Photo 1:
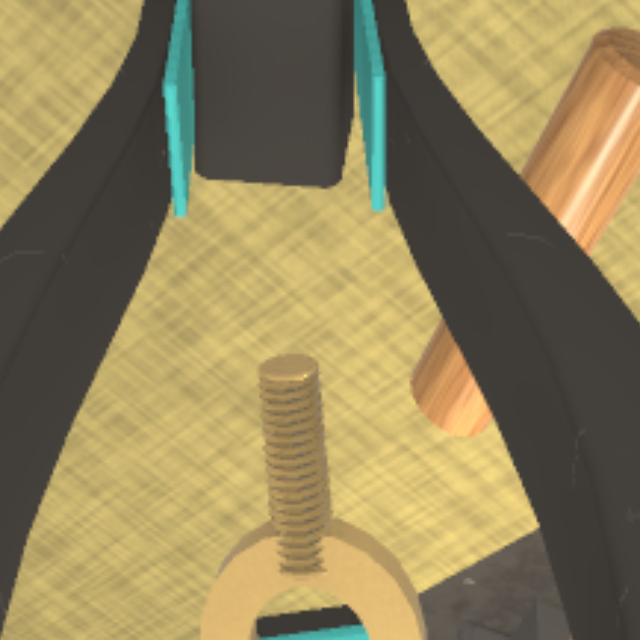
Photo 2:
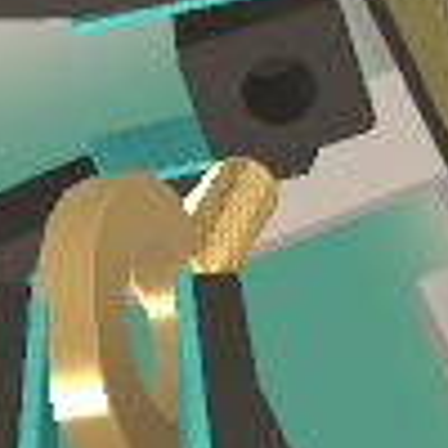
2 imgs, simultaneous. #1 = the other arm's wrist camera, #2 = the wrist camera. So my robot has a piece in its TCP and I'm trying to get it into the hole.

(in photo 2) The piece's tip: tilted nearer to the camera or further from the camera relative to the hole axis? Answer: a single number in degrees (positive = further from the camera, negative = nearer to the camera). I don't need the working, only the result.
7

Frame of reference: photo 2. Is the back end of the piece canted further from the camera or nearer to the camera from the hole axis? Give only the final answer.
nearer

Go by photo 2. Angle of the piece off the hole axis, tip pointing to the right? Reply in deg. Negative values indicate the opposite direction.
19

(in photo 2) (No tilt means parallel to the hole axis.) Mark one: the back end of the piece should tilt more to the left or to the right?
right
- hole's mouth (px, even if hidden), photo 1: [280, 143]
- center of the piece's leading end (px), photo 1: [287, 364]
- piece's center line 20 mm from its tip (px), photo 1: [303, 532]
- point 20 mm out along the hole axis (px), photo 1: [280, 282]
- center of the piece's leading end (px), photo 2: [242, 190]
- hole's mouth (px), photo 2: [280, 90]
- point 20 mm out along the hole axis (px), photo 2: [299, 159]
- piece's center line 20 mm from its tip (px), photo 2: [185, 272]
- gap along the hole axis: 27.1 mm
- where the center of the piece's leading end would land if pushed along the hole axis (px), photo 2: [223, 93]
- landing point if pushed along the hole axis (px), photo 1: [286, 170]
